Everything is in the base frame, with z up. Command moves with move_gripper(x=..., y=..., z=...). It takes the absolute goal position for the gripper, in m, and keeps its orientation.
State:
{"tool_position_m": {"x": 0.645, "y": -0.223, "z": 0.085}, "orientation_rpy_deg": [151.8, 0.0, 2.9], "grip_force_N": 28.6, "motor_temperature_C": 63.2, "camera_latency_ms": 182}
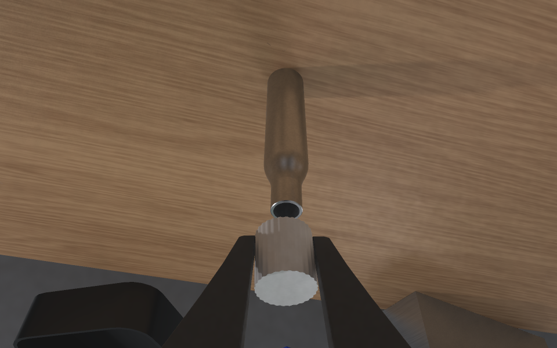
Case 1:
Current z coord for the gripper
0.085 m

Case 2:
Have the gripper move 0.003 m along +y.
move_gripper(x=0.645, y=-0.220, z=0.085)

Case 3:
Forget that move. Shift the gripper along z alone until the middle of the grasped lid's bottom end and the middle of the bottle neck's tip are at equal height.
move_gripper(x=0.645, y=-0.223, z=0.075)
